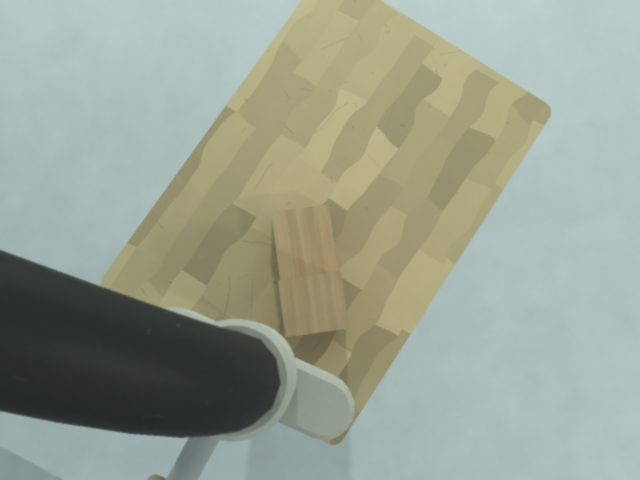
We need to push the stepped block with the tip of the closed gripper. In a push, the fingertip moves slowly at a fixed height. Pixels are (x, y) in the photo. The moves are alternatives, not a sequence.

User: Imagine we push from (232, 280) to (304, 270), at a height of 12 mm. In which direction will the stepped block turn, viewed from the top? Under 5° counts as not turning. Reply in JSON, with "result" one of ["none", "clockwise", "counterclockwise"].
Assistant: {"result": "clockwise"}

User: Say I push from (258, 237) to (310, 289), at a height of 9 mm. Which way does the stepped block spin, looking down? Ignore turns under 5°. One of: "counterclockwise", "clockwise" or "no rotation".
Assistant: clockwise

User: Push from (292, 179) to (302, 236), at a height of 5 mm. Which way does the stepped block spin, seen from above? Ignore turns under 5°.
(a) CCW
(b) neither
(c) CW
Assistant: b

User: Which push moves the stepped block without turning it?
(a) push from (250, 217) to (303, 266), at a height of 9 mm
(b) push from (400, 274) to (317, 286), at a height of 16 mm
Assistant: (b)

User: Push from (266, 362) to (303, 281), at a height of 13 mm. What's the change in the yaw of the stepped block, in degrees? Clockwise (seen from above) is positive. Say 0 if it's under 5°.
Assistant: 0

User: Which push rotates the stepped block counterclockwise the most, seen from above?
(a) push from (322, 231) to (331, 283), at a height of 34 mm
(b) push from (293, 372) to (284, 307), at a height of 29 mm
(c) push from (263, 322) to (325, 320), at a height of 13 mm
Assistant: (c)
